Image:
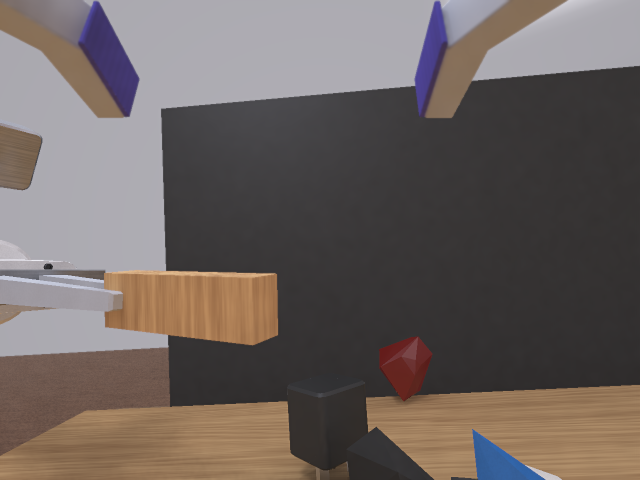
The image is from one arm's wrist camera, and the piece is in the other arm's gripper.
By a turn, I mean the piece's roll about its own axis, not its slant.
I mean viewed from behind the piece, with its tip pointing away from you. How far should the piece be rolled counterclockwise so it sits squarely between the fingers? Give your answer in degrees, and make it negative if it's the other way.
+4
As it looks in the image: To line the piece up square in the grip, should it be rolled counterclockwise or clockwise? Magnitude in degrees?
Clockwise, 4°
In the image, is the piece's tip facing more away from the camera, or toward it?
Toward
